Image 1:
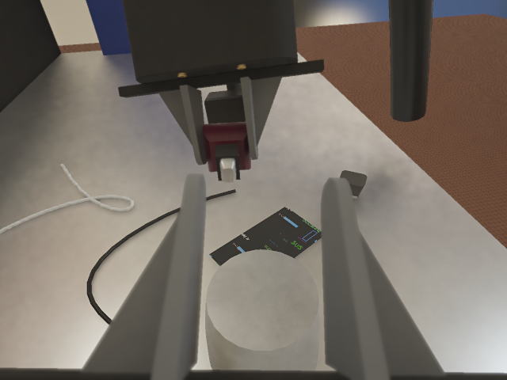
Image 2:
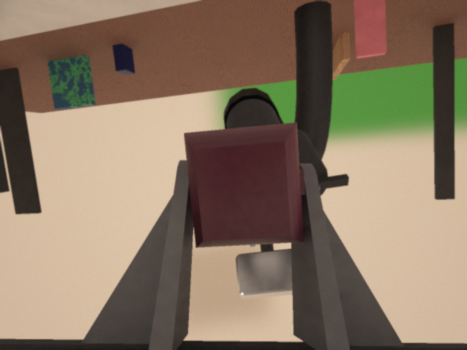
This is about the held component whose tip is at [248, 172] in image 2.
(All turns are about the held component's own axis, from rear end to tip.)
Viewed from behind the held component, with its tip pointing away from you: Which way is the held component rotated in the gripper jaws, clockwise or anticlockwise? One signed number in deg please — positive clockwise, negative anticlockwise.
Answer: -7
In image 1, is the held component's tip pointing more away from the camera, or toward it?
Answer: toward
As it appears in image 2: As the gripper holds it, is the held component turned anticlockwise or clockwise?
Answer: anticlockwise
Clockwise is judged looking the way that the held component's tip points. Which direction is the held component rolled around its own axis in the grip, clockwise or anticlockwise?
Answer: anticlockwise
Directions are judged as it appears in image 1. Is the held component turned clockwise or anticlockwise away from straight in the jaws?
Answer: clockwise
